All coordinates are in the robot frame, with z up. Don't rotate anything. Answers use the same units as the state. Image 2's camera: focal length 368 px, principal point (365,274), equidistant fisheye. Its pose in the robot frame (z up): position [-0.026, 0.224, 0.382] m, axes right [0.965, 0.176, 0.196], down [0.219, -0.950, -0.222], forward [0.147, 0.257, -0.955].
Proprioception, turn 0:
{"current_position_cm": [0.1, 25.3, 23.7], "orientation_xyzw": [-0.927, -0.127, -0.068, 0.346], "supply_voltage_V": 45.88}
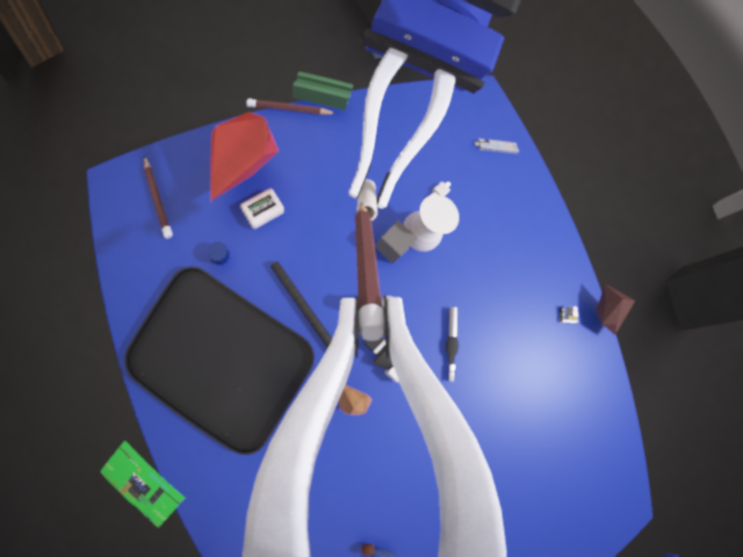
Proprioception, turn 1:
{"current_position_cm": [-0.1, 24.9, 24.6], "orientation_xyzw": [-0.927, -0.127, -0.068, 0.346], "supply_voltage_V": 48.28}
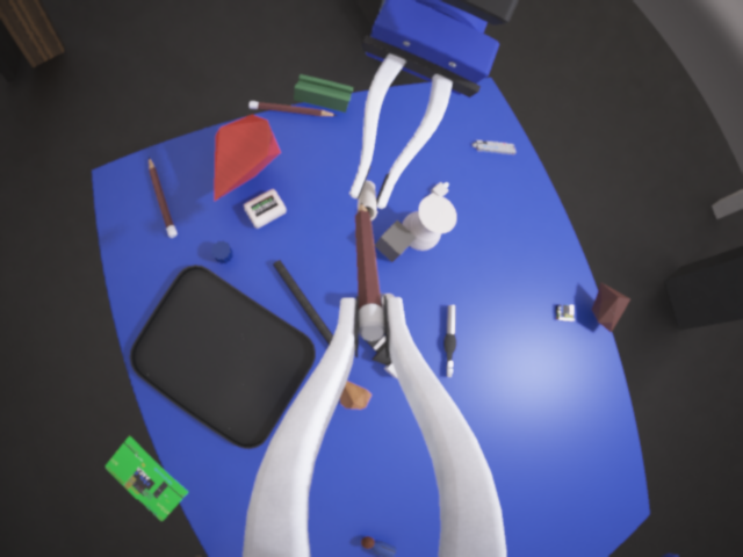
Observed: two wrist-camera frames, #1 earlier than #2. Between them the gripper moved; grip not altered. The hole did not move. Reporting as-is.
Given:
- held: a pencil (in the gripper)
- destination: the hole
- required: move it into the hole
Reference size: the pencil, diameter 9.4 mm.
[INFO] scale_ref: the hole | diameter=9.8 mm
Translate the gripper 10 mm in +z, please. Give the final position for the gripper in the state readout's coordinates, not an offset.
[-0.1, 24.9, 25.6]
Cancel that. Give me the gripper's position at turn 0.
[0.1, 25.3, 23.7]
